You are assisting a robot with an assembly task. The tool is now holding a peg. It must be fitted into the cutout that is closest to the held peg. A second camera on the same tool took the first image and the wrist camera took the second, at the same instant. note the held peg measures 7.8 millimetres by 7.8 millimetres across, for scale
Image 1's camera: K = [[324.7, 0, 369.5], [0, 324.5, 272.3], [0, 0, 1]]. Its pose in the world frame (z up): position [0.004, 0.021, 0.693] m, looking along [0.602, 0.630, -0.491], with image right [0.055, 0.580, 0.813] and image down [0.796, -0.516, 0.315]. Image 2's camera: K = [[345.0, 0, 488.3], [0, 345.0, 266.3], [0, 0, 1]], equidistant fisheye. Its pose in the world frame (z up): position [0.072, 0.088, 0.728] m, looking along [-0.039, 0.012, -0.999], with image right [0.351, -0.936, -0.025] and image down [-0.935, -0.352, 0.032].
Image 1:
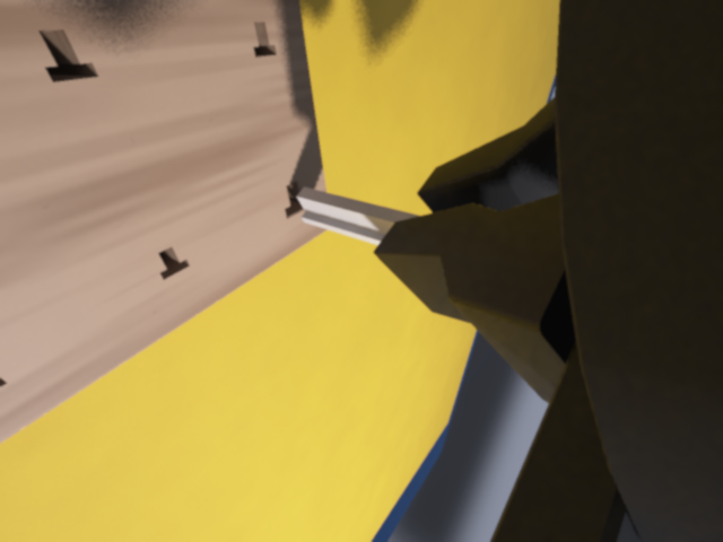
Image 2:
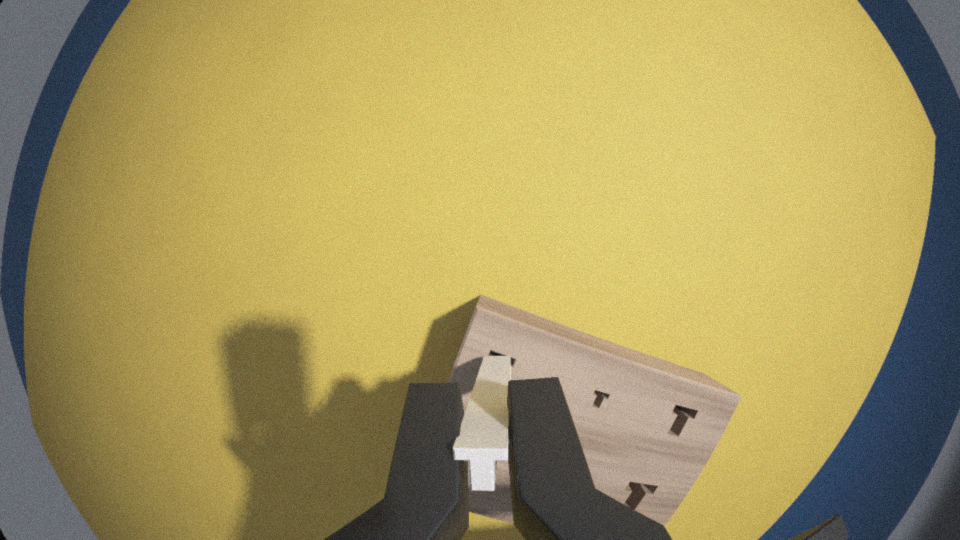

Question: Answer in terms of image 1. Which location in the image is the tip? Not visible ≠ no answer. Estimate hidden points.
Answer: [305, 201]
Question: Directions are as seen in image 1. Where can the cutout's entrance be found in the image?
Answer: [295, 197]
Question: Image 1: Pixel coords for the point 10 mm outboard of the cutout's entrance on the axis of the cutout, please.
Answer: [322, 205]
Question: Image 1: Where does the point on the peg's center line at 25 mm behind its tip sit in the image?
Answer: [385, 223]
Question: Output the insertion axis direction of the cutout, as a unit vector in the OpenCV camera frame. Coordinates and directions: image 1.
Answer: [-0.81, -0.31, 0.49]
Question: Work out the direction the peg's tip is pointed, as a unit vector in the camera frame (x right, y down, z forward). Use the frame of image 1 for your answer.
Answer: [-0.84, -0.30, 0.44]
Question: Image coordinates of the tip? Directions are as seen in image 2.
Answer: [497, 368]
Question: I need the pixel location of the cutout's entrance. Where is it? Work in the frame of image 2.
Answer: [498, 367]
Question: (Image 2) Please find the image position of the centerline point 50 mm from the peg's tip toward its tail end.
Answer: [484, 452]
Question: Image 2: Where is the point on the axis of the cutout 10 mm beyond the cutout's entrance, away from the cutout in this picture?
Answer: [498, 378]
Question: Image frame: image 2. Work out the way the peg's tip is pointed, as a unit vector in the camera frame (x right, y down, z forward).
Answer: [0.07, 0.01, 1.00]
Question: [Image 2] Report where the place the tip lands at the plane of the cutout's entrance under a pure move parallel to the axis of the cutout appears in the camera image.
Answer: [497, 364]
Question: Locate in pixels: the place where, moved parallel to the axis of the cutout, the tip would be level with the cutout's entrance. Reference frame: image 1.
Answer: [297, 199]
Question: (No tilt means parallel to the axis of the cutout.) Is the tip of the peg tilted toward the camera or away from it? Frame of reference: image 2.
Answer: away
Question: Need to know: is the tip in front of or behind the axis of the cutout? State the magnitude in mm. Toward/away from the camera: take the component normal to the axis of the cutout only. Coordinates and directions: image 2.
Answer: In front, 0.7 mm
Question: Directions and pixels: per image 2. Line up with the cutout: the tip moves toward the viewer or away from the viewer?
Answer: Away
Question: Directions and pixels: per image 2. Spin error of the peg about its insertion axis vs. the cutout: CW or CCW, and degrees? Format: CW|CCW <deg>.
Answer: CCW 23
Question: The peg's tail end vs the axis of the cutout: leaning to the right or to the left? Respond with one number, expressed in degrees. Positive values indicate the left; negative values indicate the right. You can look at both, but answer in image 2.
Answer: 2
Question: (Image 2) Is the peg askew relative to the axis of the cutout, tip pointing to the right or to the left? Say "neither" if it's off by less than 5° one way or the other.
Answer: neither
